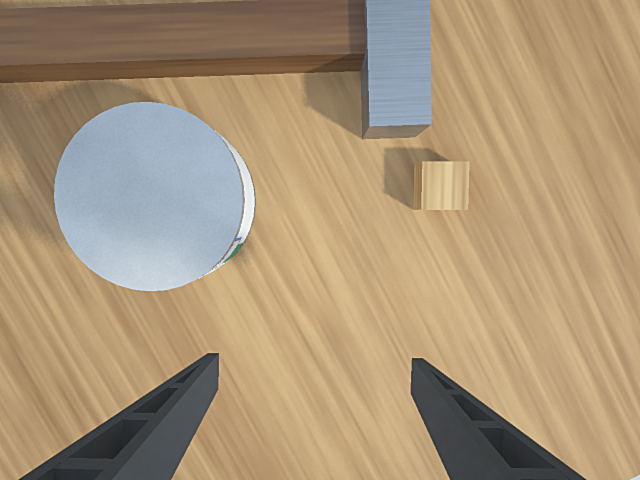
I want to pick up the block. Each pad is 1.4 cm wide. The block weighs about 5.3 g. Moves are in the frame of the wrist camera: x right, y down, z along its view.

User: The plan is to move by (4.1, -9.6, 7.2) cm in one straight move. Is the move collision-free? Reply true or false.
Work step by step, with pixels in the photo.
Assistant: Path of the gripper's tip: (315, 373) to (388, 157)
Height above the table: 6.9 cm to -0.9 cm
After 8.8 cm, a finger hits the block at (451, 194).
Answer: false

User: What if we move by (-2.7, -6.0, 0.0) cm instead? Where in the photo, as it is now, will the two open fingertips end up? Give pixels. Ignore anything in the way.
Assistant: (146, 208) and (338, 213)
